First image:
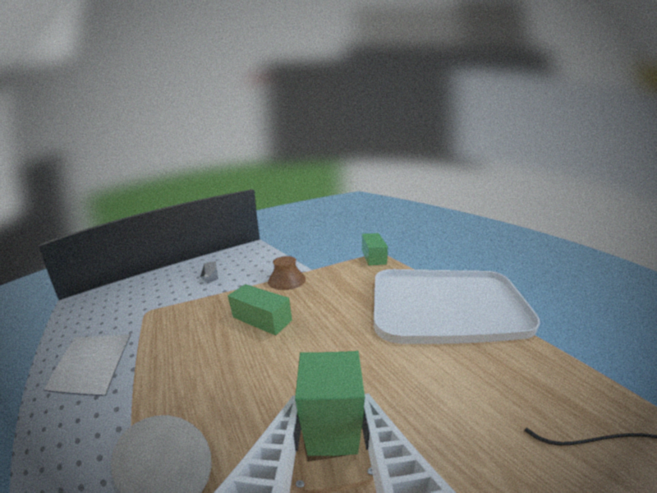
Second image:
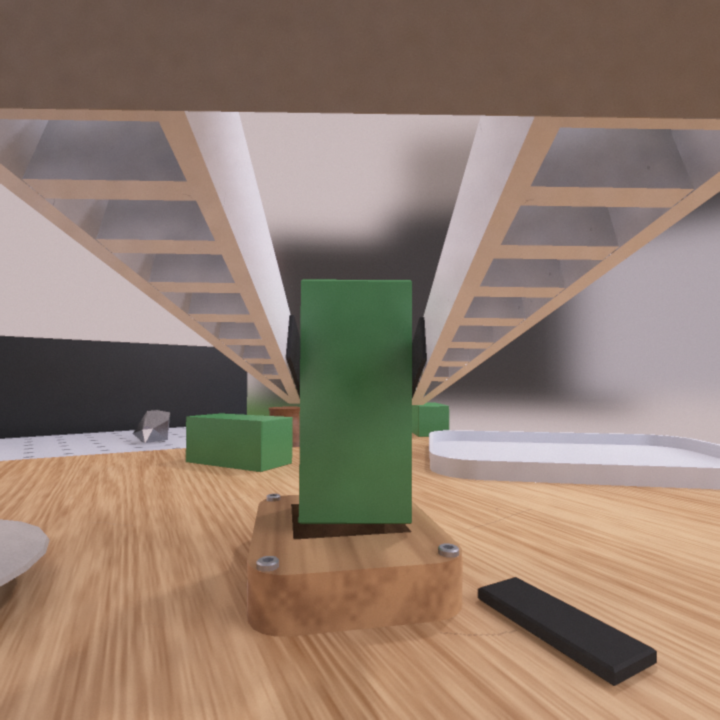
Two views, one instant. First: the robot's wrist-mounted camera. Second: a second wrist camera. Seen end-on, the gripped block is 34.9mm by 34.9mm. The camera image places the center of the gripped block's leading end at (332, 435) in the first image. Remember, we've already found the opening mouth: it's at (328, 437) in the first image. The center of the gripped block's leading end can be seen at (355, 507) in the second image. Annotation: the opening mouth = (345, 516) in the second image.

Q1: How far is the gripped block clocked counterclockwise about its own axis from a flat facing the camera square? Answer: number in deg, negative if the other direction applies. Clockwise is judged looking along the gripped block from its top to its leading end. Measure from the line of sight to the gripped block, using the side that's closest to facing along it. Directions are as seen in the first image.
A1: -1

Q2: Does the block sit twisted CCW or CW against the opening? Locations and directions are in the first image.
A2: It sits twisted 10° CW.

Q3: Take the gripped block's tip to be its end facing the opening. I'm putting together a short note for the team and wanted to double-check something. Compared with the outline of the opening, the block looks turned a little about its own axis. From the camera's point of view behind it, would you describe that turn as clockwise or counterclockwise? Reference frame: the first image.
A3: Clockwise

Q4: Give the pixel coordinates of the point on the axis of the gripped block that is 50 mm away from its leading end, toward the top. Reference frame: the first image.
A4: (330, 399)

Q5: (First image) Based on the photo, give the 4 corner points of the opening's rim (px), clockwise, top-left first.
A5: (300, 421), (346, 414), (358, 453), (306, 461)

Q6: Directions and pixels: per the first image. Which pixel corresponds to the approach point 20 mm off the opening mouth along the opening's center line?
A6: (326, 425)

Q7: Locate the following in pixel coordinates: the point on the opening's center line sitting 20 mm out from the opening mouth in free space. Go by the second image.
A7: (345, 459)

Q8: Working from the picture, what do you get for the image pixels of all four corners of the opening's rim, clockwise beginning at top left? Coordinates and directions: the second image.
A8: (291, 504), (384, 499), (412, 532), (293, 539)

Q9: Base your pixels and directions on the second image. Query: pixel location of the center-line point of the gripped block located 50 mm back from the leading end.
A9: (356, 364)

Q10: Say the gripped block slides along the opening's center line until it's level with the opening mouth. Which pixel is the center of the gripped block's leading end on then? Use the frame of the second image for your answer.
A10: (355, 517)

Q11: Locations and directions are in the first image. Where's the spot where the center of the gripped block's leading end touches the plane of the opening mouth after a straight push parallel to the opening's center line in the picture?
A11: (332, 437)

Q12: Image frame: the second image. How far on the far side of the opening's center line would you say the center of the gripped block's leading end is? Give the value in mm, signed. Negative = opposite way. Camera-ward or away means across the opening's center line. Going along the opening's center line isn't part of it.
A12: -0.3
